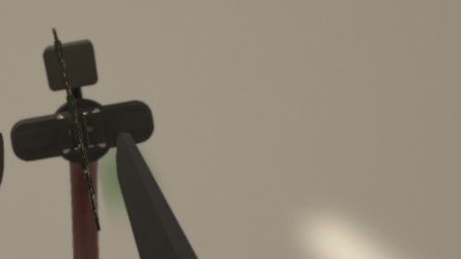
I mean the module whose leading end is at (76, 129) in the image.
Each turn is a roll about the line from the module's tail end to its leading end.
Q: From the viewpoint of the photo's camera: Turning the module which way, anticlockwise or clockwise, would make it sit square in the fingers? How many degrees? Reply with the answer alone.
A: Clockwise, 3.1°
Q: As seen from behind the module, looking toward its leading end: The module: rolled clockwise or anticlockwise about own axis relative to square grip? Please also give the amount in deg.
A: Clockwise, 3.1°
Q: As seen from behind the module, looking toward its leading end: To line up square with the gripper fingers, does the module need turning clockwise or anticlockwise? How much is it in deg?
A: Anticlockwise, 3.1°
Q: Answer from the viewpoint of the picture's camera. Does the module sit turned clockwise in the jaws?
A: No
